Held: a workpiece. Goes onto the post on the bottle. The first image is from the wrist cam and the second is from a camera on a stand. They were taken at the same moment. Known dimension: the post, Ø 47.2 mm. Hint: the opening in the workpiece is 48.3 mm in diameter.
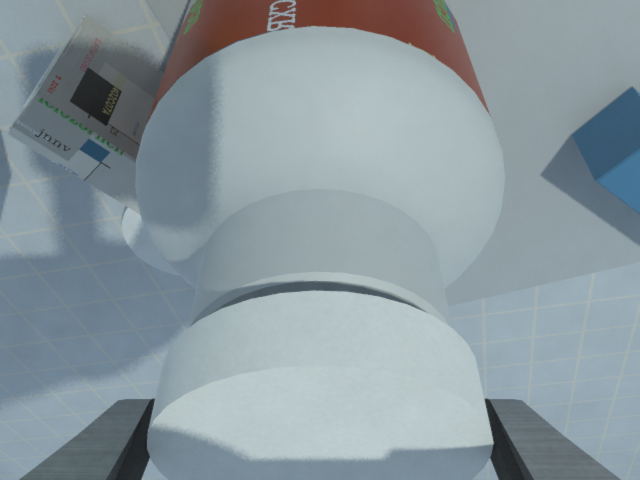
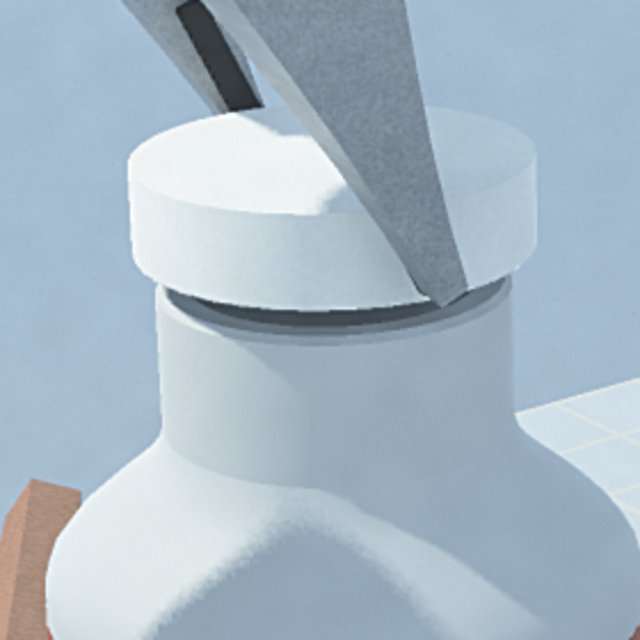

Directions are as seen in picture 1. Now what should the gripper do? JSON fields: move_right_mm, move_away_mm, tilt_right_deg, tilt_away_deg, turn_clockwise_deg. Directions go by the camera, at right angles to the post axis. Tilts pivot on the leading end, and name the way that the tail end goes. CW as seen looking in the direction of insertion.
{"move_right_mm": 0.0, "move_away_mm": -0.3, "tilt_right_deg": 0, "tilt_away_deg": 0, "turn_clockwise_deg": 0}
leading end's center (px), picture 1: (320,388)
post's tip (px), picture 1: (320,364)
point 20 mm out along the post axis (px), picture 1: (320,477)
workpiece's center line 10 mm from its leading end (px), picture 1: (320,444)
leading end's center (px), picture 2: (334,243)
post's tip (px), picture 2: (333,277)
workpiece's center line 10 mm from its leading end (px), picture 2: (331,170)
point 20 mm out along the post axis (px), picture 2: (327,130)
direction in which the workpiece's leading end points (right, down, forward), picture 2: [0.04, 0.97, 0.25]
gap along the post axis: 5 mm
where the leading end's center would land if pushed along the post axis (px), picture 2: (335,276)
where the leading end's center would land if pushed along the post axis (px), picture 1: (320,365)
